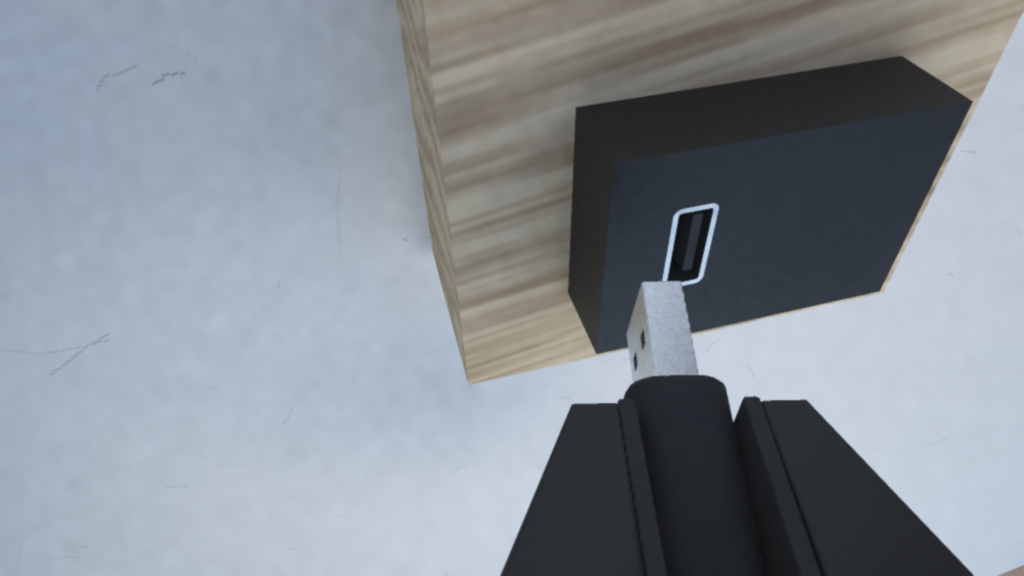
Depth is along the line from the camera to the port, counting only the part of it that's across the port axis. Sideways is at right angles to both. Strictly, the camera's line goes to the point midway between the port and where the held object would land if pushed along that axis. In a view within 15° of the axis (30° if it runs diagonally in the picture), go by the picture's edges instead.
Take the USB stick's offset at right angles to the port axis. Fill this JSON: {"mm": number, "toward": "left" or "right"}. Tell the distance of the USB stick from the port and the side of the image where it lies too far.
{"mm": 7.7, "toward": "left"}
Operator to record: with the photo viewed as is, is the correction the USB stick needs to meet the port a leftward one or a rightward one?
Rightward
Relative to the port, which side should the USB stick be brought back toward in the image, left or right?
Right
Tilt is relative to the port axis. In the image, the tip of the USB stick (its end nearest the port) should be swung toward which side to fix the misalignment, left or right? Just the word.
left
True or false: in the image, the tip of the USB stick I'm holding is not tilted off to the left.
True
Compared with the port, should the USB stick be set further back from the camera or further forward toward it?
Further back
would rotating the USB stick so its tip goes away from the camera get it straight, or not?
yes
